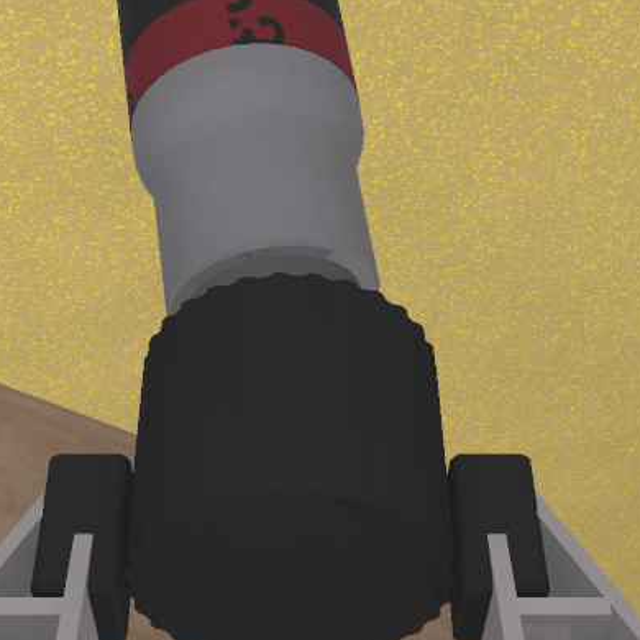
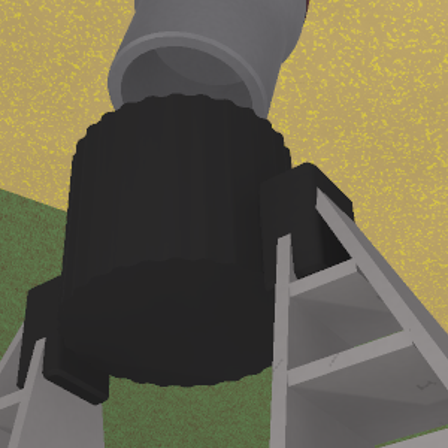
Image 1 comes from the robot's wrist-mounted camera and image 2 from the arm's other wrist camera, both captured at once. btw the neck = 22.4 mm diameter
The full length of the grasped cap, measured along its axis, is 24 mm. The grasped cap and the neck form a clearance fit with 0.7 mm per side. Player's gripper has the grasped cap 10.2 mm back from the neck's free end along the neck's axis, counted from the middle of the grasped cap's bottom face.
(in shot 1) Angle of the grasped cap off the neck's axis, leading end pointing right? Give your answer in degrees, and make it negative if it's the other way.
7
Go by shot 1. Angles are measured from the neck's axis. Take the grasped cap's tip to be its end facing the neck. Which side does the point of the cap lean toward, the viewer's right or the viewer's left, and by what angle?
The viewer's right, 7°
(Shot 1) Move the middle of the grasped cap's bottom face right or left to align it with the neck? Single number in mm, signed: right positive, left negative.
-0.5
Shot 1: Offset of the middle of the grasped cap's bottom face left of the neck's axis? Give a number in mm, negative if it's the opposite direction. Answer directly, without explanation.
-0.5
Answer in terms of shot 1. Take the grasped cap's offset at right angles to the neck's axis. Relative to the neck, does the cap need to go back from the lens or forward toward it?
Back from the lens, 3.4 mm.
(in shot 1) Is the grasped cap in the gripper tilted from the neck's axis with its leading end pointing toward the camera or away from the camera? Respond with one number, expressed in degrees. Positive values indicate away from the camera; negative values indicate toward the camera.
13
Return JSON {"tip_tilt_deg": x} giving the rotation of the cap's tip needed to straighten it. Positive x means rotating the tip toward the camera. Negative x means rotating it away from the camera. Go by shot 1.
{"tip_tilt_deg": 13}
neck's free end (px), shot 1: (274, 305)
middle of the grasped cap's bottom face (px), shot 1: (290, 375)
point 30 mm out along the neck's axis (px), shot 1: (316, 578)
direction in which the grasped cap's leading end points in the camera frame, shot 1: [0.00, -0.77, 0.64]
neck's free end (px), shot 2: (185, 100)
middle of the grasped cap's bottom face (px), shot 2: (181, 170)
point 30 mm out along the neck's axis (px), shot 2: (125, 269)
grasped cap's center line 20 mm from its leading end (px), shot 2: (182, 301)
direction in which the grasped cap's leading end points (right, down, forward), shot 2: [0.00, -0.77, 0.64]
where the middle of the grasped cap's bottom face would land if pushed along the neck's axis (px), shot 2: (199, 118)
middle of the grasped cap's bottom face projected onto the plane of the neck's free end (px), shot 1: (276, 287)
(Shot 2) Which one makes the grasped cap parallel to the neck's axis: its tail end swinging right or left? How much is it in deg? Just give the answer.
left, 14 degrees
